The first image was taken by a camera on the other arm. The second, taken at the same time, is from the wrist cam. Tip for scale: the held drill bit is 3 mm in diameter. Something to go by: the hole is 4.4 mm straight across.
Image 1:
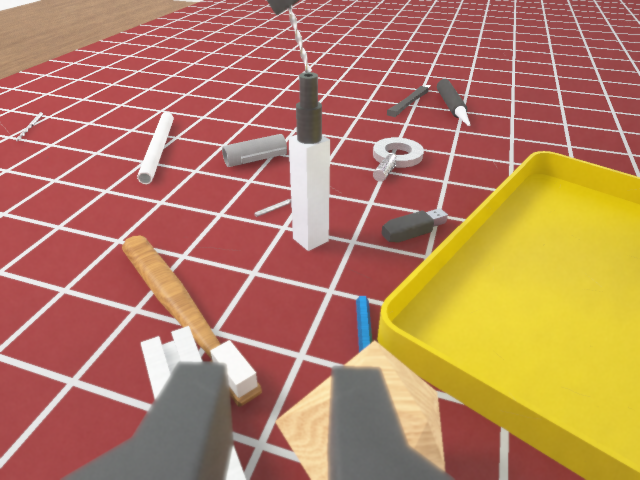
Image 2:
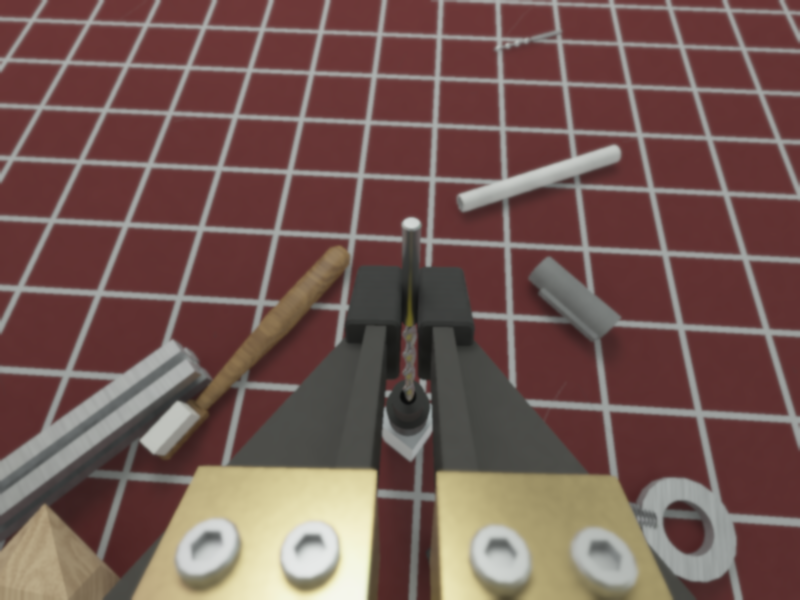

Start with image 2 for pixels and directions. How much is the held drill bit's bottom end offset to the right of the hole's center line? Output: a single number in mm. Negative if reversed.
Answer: 0.0

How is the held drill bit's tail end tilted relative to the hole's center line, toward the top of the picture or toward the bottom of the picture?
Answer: up

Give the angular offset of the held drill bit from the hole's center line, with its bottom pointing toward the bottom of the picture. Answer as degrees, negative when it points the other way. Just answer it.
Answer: +17.2

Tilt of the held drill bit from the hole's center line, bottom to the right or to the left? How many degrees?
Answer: left, 0.4 degrees
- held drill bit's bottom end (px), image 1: x=308, y=71
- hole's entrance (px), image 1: x=308, y=75
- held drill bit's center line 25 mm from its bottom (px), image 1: x=291, y=15
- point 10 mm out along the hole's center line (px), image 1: x=308, y=53
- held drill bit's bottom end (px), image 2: x=408, y=395
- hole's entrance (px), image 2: x=408, y=396
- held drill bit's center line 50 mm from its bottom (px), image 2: x=411, y=244
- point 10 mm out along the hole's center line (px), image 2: x=408, y=387
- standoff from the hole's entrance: 1.6 mm
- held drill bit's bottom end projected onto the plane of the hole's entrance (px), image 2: x=408, y=396
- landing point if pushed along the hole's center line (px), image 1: x=308, y=75
